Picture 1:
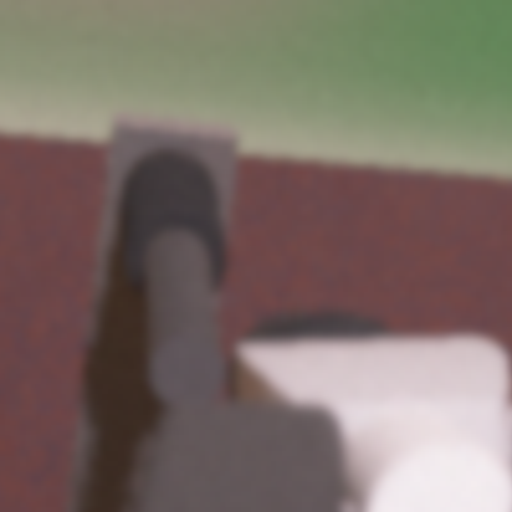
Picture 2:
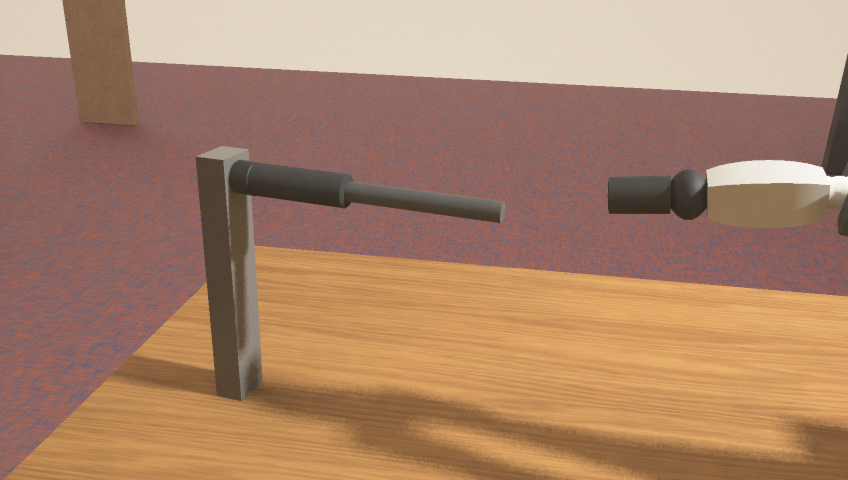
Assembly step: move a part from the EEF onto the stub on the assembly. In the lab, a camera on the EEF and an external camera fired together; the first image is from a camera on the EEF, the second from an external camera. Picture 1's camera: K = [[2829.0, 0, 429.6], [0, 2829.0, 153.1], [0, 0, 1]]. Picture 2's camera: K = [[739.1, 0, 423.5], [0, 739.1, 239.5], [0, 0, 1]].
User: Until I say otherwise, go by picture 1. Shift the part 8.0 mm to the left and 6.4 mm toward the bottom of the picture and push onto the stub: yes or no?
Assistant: No. Tilt the part's rear end 3° to the left and 7° toward the bottom of the picture, pivoting on its leading end. Then make that move, and push it straight on.
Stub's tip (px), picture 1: (188, 372)
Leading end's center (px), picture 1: (296, 380)
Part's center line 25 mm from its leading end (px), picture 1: (335, 418)
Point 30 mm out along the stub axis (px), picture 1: (197, 459)
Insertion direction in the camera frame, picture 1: [-0.11, -0.16, 0.98]
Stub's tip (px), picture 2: (502, 212)
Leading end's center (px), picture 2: (609, 195)
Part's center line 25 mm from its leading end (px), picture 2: (697, 194)
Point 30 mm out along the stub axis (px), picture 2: (601, 225)
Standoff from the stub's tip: 30.5 mm
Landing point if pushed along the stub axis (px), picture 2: (509, 183)
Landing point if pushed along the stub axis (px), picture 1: (275, 300)

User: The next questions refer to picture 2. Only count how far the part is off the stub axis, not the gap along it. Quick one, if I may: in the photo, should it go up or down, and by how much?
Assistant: Down, 9.3 mm

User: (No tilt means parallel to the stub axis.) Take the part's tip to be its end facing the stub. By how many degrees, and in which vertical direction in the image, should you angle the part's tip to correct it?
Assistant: 8° up
